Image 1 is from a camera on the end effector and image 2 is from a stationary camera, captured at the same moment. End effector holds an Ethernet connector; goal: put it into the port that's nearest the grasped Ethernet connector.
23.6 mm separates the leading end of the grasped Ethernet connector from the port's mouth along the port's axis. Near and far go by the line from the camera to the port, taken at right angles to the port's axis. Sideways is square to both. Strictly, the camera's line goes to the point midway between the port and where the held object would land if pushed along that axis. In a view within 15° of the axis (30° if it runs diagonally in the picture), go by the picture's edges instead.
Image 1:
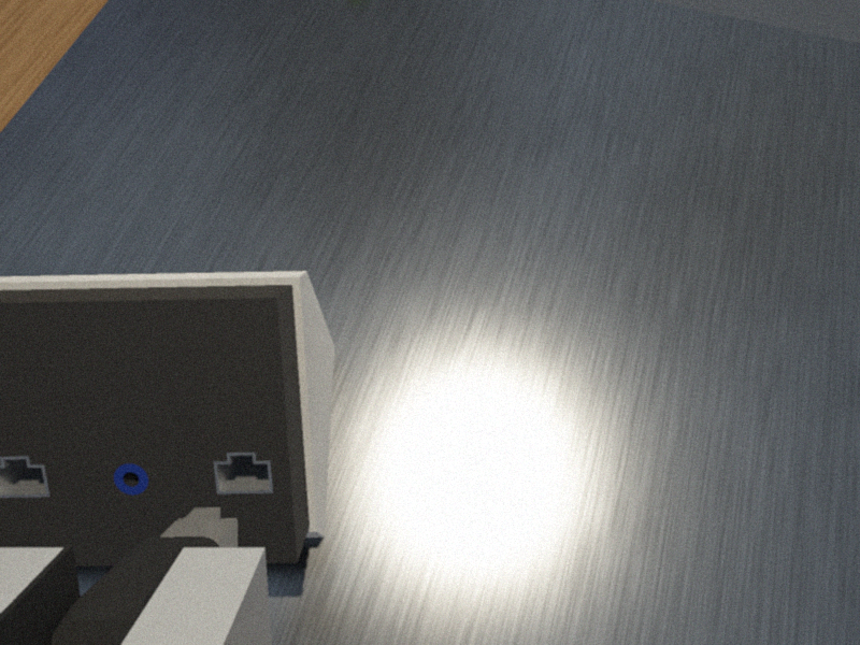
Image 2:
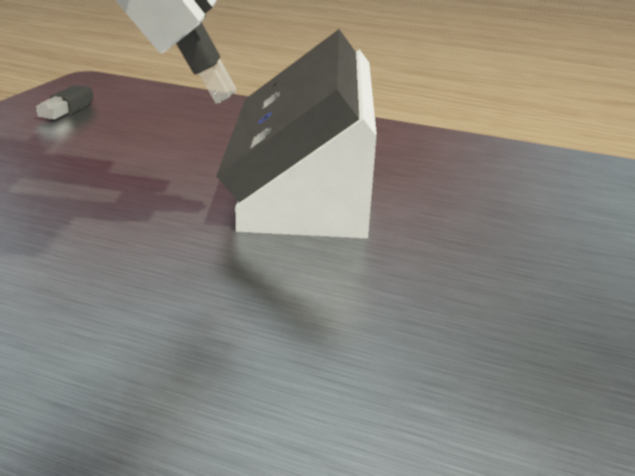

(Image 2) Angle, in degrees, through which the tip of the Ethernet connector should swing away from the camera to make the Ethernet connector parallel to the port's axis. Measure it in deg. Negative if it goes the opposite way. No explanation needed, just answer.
-4.4
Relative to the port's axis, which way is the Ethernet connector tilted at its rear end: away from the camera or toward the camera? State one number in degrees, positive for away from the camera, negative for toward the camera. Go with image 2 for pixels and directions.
-4.4
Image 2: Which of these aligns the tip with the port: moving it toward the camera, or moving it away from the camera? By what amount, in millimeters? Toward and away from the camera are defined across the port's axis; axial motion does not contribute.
Toward, 0.1 mm
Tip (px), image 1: [208, 534]
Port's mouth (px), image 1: [243, 477]
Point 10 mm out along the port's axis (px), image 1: [230, 499]
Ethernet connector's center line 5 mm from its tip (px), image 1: [199, 544]
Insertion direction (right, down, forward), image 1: [0.00, -0.24, 0.97]
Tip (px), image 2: [225, 96]
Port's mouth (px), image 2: [259, 138]
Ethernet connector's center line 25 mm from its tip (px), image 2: [195, 44]
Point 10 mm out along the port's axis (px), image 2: [244, 120]
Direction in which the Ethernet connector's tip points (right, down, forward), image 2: [0.44, 0.79, 0.43]
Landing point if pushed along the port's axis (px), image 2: [259, 137]
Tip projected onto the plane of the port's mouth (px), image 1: [242, 477]
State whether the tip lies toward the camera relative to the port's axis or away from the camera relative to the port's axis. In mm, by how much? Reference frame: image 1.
Away, 0.1 mm
